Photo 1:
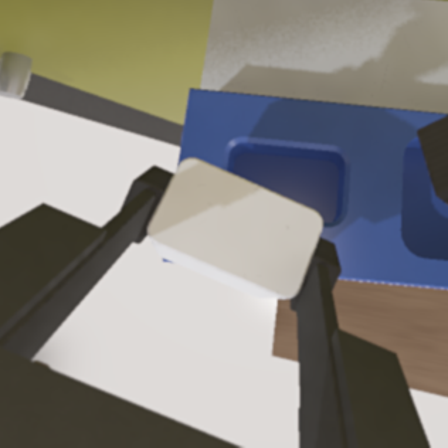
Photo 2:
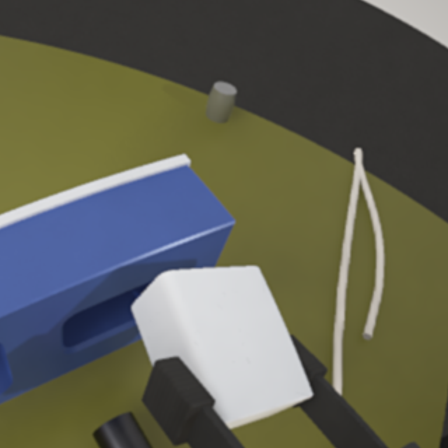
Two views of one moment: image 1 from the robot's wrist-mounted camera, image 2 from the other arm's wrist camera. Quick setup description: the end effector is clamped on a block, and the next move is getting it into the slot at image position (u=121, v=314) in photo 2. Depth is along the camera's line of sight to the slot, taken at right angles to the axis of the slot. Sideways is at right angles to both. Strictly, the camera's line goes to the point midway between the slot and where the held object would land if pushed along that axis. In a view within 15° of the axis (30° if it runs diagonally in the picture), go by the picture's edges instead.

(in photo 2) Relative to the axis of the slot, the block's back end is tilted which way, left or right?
left

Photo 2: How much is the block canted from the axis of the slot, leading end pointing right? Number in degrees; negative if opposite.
11

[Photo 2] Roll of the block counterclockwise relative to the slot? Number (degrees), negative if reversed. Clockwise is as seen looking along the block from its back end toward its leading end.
-17

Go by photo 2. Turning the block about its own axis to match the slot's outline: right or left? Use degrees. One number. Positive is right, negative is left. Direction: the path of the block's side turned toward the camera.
-17

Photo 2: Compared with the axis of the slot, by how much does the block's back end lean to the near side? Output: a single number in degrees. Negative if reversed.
-1

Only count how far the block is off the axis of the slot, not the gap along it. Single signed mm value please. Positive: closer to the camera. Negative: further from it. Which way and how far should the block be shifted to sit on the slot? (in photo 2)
-16

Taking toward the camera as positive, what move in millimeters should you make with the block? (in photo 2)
-16 mm
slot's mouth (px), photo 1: (285, 181)
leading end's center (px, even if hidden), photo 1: (225, 243)
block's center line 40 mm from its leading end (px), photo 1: (235, 230)
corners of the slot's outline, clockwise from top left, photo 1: (230, 139), (347, 151), (342, 223), (220, 212)
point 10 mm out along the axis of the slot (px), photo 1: (285, 177)
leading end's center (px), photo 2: (196, 286)
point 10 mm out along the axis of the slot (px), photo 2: (133, 334)
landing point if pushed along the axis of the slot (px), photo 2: (176, 257)
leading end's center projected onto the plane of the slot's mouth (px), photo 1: (228, 243)

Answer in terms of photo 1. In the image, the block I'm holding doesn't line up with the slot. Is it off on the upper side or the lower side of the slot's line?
lower
